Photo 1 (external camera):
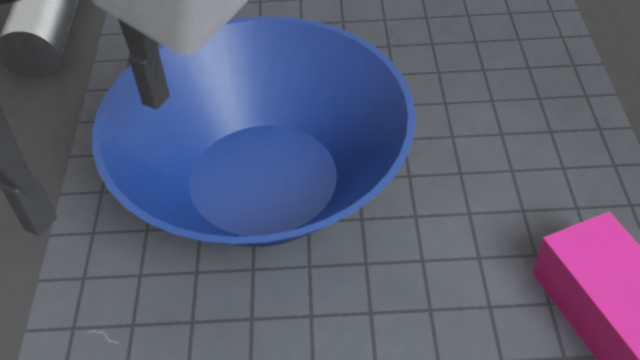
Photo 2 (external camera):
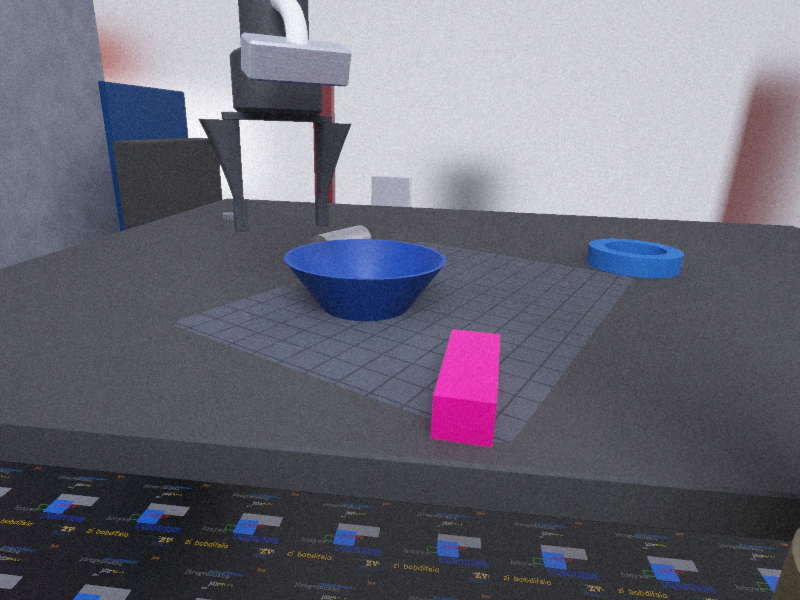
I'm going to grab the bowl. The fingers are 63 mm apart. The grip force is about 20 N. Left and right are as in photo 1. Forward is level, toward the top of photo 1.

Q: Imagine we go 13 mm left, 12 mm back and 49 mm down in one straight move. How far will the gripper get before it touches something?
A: About 43 mm
